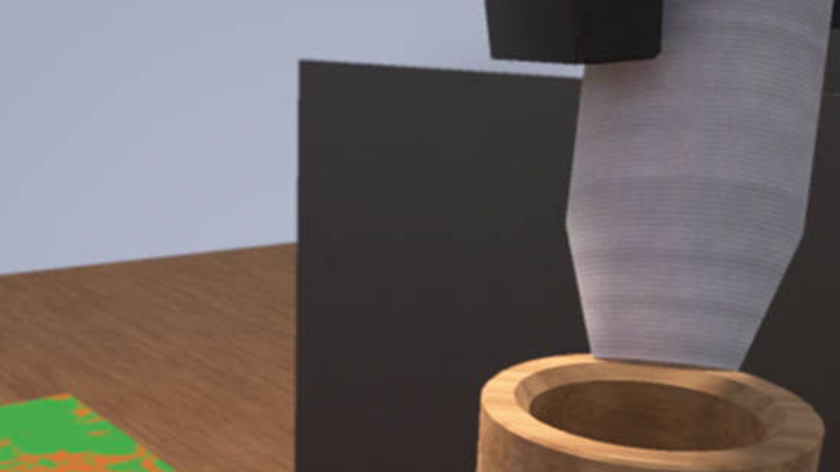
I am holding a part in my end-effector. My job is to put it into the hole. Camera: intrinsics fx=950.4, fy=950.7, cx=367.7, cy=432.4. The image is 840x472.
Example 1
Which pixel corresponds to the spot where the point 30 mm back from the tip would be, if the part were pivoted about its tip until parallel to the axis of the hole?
(703, 56)
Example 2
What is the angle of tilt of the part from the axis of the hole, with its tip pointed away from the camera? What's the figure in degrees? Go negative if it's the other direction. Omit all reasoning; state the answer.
-19.3
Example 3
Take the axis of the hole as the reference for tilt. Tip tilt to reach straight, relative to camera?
19.3° away from the camera.
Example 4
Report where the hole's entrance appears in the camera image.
(646, 400)
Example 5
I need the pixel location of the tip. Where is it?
(663, 365)
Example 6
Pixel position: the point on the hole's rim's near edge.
(640, 442)
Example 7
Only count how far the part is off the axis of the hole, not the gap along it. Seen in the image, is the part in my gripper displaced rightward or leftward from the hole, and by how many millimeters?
Rightward, 1 mm
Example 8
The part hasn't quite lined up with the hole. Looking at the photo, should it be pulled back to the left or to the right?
It should be pulled back to the left.
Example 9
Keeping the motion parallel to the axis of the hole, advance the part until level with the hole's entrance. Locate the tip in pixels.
(659, 397)
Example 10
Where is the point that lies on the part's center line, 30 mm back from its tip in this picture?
(699, 74)
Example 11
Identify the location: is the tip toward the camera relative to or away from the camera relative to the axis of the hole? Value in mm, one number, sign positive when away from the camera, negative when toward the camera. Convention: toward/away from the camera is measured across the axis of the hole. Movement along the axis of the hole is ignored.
2
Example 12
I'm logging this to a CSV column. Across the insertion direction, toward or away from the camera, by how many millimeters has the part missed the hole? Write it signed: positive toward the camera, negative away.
-2
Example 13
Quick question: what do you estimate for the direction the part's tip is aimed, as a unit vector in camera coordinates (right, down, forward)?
[-0.10, 0.99, 0.06]
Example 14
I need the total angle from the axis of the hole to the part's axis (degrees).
19.3°
